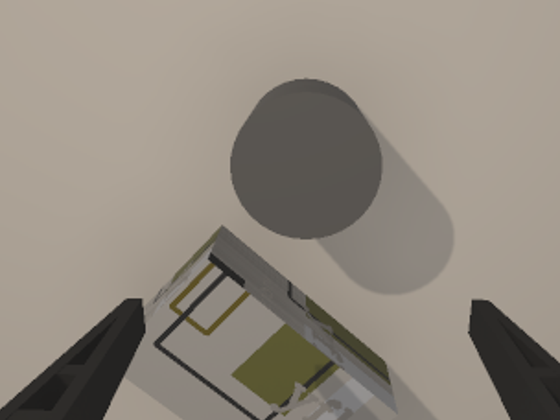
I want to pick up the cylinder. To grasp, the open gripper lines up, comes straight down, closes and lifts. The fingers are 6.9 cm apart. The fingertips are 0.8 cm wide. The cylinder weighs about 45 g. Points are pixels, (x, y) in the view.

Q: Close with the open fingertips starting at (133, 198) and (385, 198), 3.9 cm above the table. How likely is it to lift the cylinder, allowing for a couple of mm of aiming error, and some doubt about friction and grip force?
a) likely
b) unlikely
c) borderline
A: b
